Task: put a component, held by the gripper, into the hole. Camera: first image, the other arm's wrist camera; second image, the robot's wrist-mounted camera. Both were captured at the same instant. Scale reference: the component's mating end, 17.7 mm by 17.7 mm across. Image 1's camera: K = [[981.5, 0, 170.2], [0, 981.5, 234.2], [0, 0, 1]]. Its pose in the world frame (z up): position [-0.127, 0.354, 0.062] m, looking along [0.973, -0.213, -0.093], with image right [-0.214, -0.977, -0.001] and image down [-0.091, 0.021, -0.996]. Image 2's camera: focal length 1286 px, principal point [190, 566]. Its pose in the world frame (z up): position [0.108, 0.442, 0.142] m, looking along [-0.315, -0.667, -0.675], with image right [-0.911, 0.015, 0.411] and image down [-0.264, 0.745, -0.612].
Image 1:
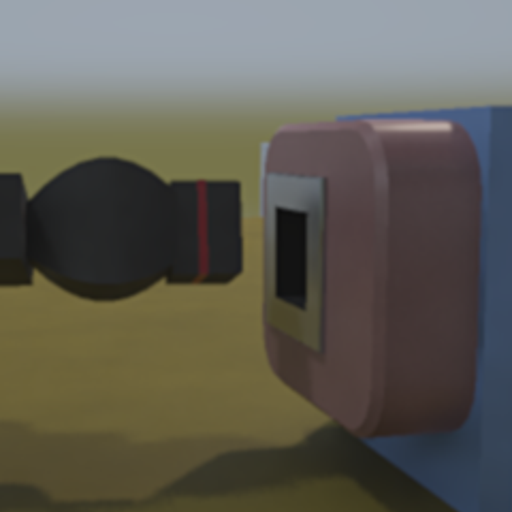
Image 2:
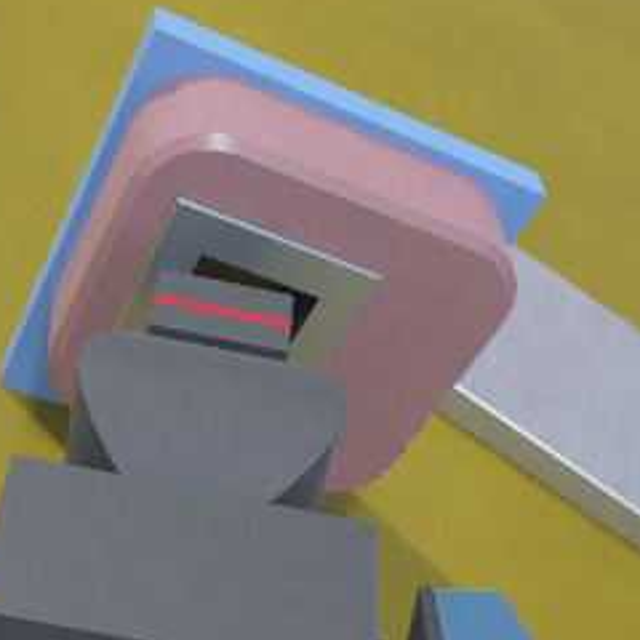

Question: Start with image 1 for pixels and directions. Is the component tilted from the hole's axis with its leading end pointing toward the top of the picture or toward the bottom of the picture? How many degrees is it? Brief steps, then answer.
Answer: Leading end at [235, 234]
30 mm back along its center line: [81, 234]
If it were straight, that would be at [83, 237]
The difference has a component of 3.0 px toward the top of the picture
At about 5.23 px/mm, that's 3.0 / 5.23 = 0.6 mm
Its tail end leans asin(0.6 / 30) = 1° that way, so its leading end points toward the bottom of the picture
Final answer: 1° down
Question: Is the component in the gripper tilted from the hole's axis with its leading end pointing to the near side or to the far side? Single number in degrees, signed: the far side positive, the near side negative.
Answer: -7
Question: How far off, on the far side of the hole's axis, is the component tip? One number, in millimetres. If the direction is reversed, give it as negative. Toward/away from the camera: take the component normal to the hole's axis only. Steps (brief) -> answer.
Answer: Image 1: leading end at [235, 234], hole at [290, 256]
Image 2: leading end at [215, 334], hole at [233, 325]
Let g be the gap along the axis, d the offset away from image 1's camera, and s the offset downward in image 1
s ≈ -4.6 mm
In image 1 it looks 10.5 mm out along the axis: 0.94 g + 0.33 d = 10.5
In image 2 it looks -2.5 mm across the axis (right is positive): -0.93 d - 0.38 s = -2.5
Solving: g = 9.6 mm, d = 4.6 mm
Final answer: 4.6
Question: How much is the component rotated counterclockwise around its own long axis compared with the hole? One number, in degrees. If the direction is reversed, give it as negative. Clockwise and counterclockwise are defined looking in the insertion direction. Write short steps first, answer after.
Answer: Across its leading end, its midline runs from [234, 192] to [236, 277]
Matched to the hole, that would run from [236, 191] to [235, 276]
So it's rolled about 15° counterclockwise
Final answer: 15
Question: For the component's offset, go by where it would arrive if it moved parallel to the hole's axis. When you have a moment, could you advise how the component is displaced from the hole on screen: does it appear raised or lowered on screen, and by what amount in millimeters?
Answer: Raised, 4.6 mm
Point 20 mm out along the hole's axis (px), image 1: [189, 259]
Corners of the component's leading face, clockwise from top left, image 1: [241, 182], [243, 271], [230, 282], [228, 200]
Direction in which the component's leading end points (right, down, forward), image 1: [1.00, 0.00, 0.09]
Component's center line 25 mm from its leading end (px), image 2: [197, 451]
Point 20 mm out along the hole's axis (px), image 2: [238, 417]
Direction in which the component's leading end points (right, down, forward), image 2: [0.10, -0.70, 0.71]
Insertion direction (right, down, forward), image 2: [-0.01, -0.75, 0.67]
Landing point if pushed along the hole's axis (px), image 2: [213, 292]
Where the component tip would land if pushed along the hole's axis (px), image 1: [282, 233]
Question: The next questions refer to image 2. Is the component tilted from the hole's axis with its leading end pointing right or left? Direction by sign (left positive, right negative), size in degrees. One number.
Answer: -6
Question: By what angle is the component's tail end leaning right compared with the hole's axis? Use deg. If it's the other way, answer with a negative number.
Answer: -6
